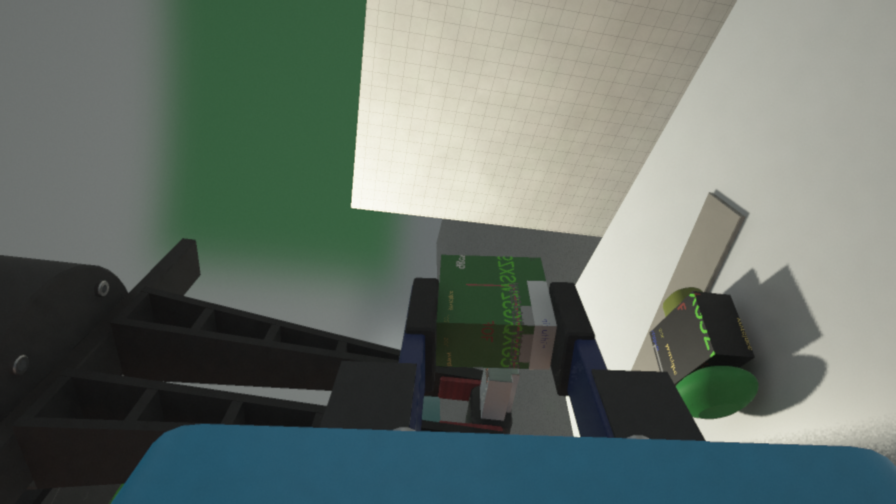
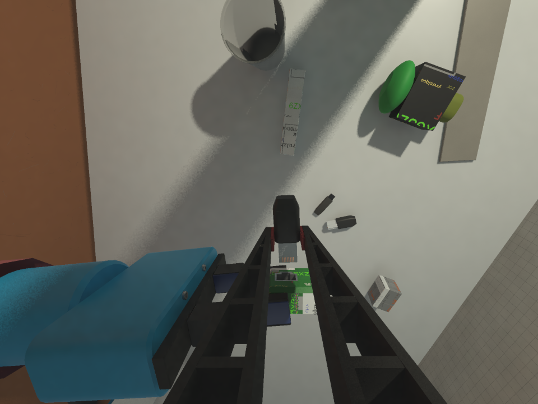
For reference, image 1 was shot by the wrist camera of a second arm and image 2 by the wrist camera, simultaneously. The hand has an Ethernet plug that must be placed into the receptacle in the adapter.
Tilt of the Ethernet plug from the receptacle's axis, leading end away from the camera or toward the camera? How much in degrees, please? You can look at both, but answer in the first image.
3.1° away
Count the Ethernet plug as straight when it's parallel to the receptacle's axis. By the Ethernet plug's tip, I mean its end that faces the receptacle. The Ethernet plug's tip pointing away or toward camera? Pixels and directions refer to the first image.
away
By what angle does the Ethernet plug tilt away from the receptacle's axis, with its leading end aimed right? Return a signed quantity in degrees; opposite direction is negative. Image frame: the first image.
+5.2
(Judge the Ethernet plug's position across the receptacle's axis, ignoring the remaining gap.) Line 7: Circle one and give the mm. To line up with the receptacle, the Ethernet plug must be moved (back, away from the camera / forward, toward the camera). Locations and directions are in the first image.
Forward, toward the camera, 1.8 mm
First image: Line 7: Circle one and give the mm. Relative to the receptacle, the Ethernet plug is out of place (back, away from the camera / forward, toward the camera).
Back, away from the camera, 1.8 mm
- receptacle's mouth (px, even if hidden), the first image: (487, 342)
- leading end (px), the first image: (499, 366)
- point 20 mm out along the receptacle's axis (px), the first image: (483, 394)
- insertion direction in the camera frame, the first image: [0.02, -0.85, -0.53]
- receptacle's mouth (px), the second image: (286, 277)
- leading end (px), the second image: (288, 259)
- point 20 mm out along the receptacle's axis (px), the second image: (286, 248)
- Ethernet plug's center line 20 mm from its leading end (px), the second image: (286, 231)
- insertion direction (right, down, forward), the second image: [0.01, 0.98, 0.20]
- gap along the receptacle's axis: 10.0 mm
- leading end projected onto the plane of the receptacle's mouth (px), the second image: (288, 274)
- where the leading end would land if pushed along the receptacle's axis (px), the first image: (502, 339)
